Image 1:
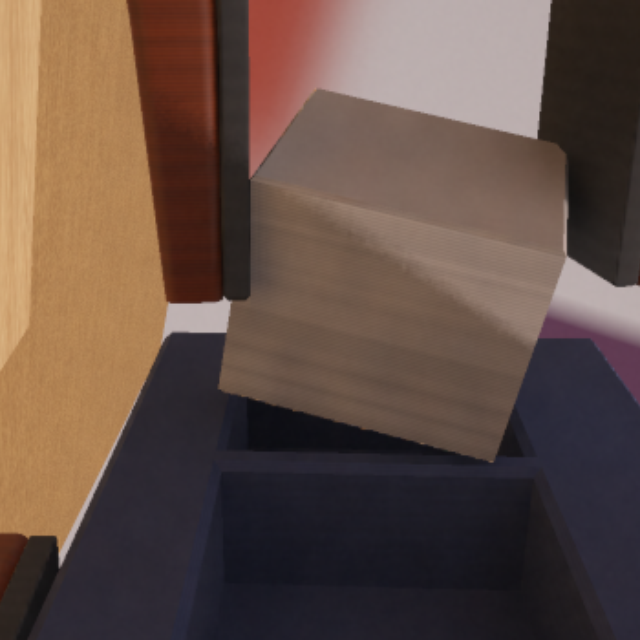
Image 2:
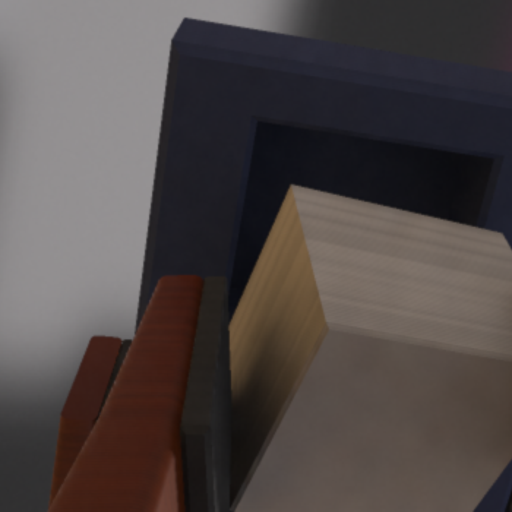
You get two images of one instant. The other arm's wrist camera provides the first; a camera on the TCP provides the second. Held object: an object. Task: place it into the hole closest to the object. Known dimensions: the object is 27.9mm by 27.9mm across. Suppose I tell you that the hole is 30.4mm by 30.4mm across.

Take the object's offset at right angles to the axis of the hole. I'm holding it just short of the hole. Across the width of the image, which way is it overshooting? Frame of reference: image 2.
To the left.

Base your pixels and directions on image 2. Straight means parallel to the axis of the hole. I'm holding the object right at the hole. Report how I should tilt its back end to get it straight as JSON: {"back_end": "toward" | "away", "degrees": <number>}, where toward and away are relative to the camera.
{"back_end": "toward", "degrees": 15}

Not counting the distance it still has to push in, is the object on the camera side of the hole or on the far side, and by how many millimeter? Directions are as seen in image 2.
On the far side, 3.3 mm.

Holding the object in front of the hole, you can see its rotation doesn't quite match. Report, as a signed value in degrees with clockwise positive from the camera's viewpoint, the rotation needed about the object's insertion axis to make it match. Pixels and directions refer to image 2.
-10 degrees

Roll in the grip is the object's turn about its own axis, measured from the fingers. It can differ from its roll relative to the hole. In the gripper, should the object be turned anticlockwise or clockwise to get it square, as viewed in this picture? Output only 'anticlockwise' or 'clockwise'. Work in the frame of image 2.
anticlockwise

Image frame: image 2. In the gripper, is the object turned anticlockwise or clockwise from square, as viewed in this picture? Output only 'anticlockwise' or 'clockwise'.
clockwise

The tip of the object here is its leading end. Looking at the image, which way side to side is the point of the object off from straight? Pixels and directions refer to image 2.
Left

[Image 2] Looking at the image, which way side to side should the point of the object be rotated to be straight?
Right

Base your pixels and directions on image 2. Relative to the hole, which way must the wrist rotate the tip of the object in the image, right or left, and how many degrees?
Right, 4 degrees
